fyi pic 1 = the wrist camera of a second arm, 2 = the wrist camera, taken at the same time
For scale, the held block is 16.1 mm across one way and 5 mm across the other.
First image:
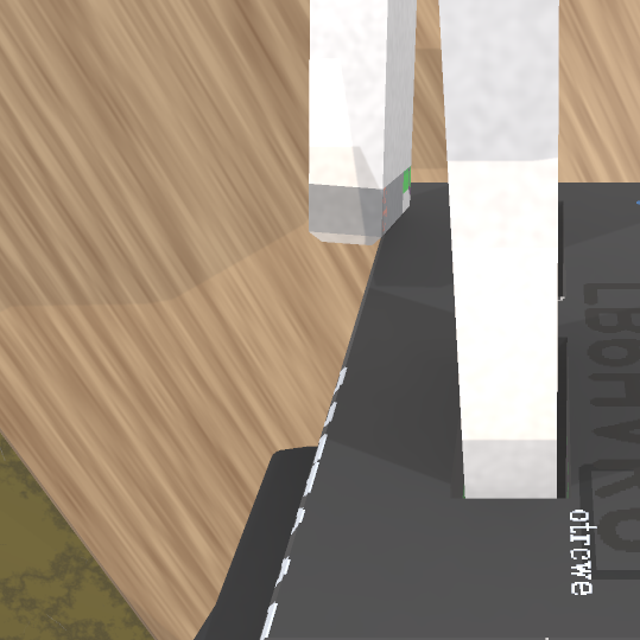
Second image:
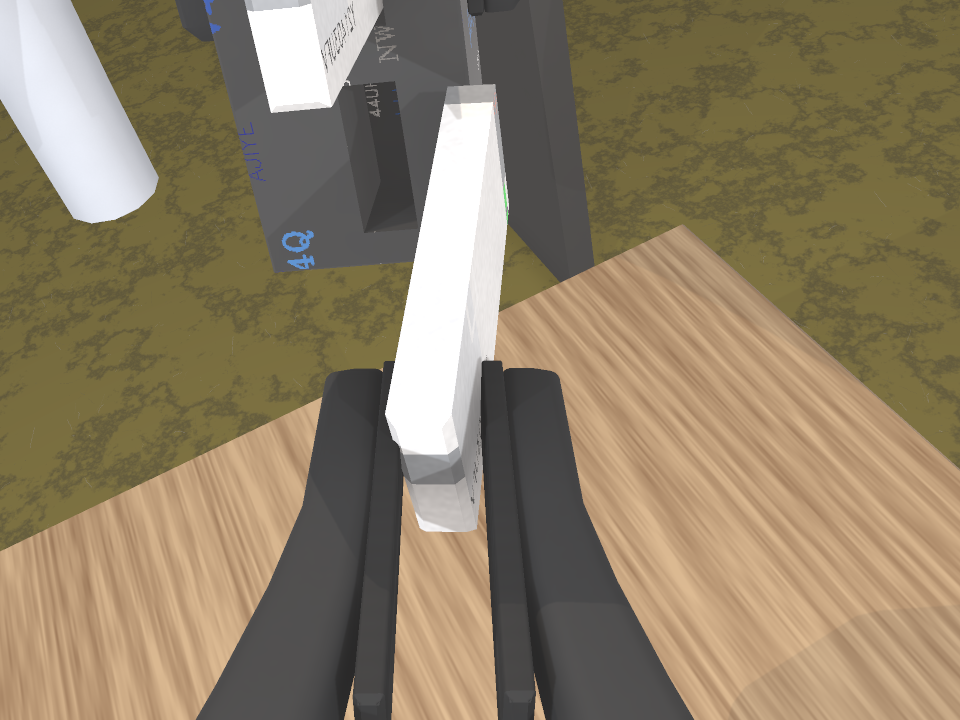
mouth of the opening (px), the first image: [522, 244]
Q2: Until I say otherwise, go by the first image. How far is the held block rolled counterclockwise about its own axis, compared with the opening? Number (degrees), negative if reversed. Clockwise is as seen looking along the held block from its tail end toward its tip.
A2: -1
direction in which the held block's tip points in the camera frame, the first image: [-0.08, 0.94, 0.32]
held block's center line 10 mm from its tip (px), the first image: [366, 90]
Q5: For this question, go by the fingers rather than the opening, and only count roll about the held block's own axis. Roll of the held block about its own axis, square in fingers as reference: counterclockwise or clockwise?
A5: counterclockwise
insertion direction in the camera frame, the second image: [0.04, -0.56, 0.83]
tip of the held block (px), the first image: [363, 227]
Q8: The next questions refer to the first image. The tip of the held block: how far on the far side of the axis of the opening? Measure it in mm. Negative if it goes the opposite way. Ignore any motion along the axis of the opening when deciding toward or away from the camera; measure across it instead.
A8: -0.3
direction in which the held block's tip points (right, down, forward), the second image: [0.08, -0.75, 0.65]
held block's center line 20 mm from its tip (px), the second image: [463, 270]
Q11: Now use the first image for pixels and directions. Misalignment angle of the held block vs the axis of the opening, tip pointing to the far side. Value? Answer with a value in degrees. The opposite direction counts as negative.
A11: -14
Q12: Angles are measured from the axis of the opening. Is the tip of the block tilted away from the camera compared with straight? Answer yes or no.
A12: no
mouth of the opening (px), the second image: [378, 160]
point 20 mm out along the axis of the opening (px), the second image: [352, 238]
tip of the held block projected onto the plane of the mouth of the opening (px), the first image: [366, 253]
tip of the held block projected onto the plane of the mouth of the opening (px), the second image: [481, 138]
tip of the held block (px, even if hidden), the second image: [480, 145]
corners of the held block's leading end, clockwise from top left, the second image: [456, 88], [489, 86], [502, 196], [472, 197]
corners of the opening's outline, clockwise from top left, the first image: [485, 200], [563, 200], [566, 296], [473, 296]
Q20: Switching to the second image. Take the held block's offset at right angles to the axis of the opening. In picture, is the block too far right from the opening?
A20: Yes
